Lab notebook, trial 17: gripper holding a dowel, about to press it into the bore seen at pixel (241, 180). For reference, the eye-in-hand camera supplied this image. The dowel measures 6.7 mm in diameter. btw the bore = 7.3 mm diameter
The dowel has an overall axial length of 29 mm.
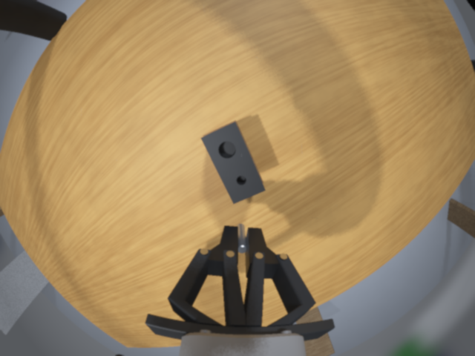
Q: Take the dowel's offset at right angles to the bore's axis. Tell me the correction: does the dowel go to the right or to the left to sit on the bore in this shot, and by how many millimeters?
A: To the right, 4 millimeters
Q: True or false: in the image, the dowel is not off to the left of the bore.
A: False
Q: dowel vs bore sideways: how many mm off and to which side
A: 4 mm, left
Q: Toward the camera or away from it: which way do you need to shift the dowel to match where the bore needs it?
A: Toward
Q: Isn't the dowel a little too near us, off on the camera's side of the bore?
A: No
